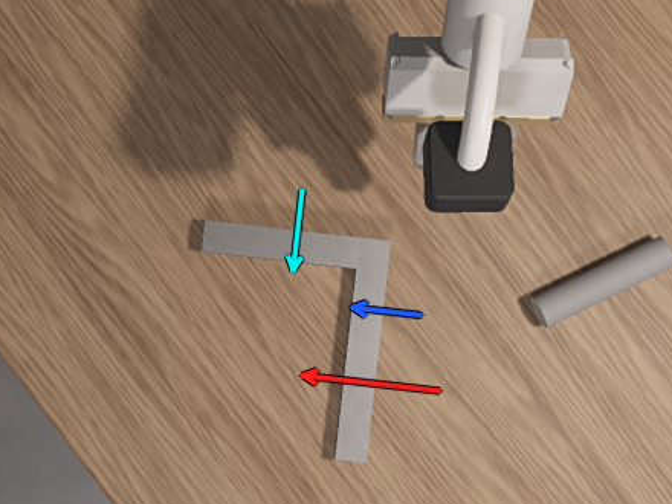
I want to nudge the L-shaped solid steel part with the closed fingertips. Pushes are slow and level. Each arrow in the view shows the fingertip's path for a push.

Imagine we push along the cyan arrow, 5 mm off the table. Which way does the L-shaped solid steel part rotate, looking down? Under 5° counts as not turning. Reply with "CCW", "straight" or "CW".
CCW
